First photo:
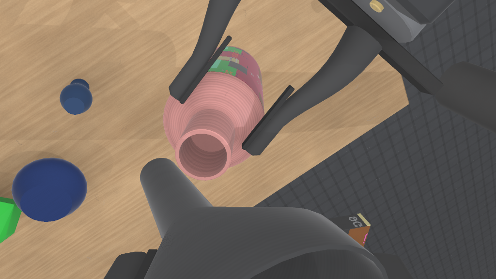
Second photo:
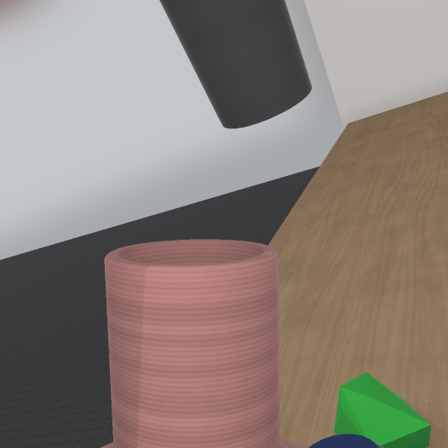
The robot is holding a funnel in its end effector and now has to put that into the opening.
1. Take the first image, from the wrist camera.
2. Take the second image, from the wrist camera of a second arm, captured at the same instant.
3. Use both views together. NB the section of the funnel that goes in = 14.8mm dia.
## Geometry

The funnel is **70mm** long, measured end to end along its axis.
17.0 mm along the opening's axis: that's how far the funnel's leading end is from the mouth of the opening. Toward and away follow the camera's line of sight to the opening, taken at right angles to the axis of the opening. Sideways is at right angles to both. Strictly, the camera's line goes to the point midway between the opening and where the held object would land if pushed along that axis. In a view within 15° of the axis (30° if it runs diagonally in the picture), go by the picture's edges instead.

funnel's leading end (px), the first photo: (159, 175)
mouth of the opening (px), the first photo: (203, 156)
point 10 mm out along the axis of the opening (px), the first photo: (198, 168)
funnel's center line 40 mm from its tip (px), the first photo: (206, 253)
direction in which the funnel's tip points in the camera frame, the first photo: [-0.47, -0.34, 0.82]
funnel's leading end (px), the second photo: (266, 105)
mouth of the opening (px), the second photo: (191, 251)
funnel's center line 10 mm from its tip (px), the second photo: (234, 27)
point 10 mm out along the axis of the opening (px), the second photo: (189, 165)
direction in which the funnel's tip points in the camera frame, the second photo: [0.41, 0.81, 0.42]
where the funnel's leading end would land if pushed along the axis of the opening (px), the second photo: (267, 241)
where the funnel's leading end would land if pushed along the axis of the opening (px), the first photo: (171, 152)
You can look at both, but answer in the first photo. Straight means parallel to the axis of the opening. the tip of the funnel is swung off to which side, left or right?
left
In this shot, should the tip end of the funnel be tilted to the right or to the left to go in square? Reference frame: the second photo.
It should be tilted to the left.
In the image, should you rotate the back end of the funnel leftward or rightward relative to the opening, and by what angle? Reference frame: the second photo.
Rightward, 22°
